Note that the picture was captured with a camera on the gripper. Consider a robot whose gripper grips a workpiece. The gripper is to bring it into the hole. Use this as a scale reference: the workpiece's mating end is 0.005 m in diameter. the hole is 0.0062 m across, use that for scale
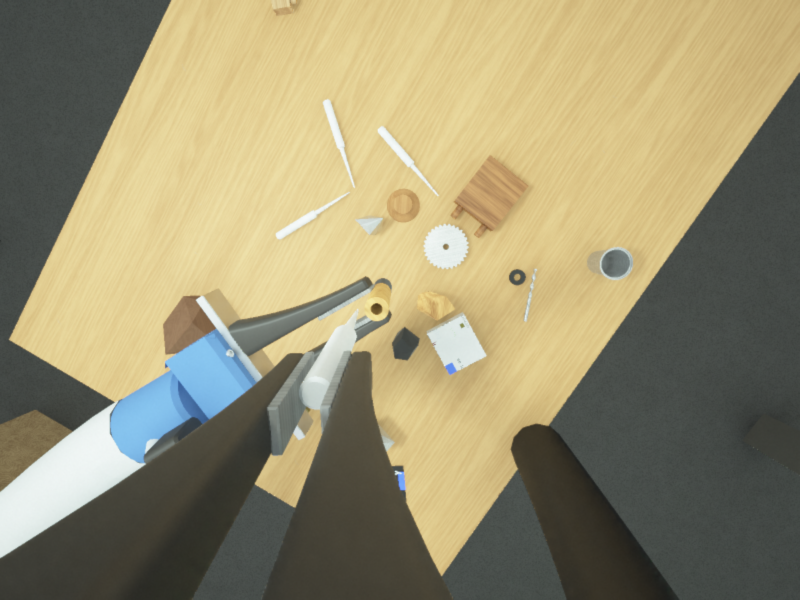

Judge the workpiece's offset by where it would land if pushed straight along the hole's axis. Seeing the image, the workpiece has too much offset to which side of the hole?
The left
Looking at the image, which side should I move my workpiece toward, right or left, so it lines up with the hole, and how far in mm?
Right, 9.1 mm
